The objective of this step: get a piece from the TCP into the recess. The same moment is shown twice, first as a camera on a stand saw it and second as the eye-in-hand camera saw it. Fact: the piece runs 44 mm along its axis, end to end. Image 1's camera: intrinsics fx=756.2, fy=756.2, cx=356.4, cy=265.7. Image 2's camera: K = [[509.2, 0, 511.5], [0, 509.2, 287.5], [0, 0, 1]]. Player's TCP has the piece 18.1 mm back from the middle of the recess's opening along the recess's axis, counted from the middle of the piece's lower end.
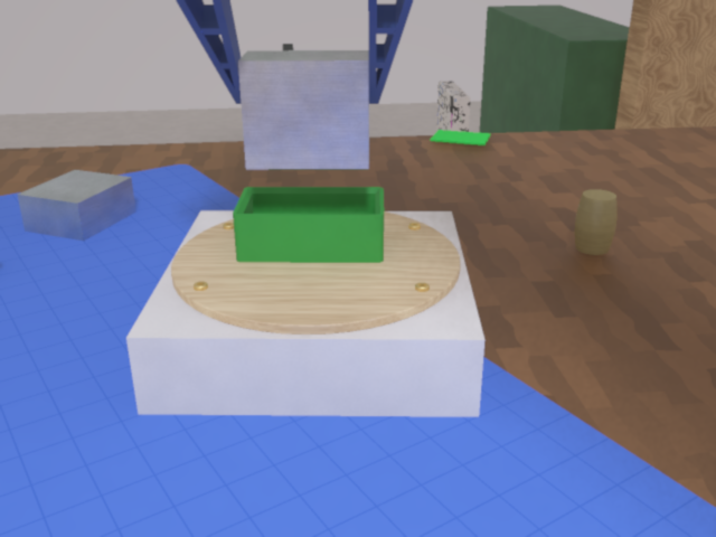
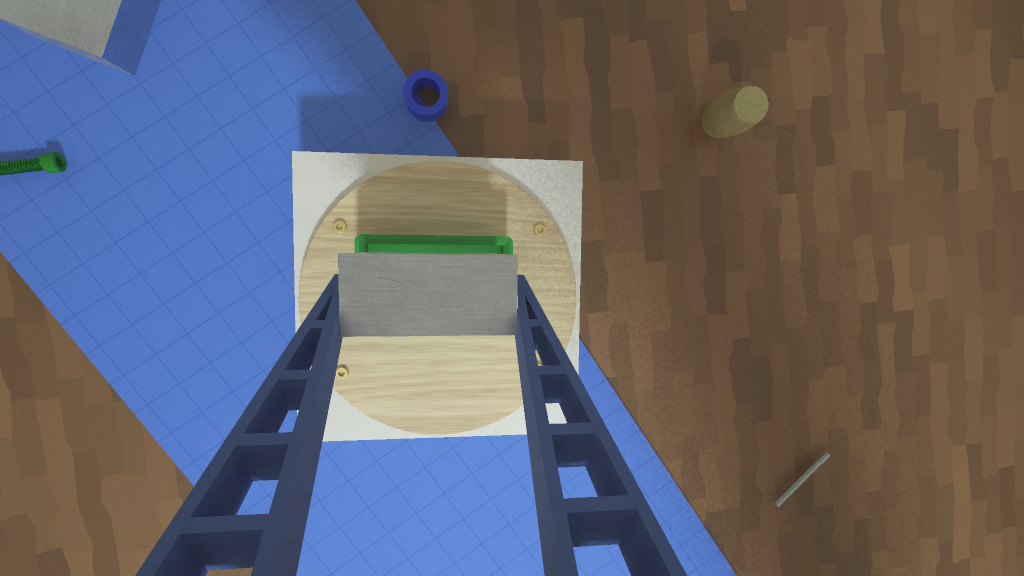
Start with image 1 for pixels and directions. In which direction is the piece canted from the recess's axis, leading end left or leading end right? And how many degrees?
0.1° right
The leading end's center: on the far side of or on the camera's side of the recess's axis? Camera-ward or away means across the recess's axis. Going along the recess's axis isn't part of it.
camera's side
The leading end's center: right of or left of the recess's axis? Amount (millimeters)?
0.1 mm left
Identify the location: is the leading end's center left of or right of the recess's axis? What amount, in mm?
0.1 mm left
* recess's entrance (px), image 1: x=311, y=200
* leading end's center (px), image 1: x=309, y=160
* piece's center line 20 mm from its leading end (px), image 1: x=307, y=114
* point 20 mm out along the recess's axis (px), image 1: x=309, y=156
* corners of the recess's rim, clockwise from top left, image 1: x=251, y=189, x=375, y=189, x=375, y=212, x=241, y=212
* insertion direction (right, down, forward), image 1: [0.01, 0.91, 0.42]
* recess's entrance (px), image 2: x=435, y=280
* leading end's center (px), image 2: x=434, y=284
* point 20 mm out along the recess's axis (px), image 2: x=434, y=283
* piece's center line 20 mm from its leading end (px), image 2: x=432, y=288
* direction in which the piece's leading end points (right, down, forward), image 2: [-0.12, -0.08, 0.99]
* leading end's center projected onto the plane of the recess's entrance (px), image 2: x=435, y=281
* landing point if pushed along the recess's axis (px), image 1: x=310, y=200
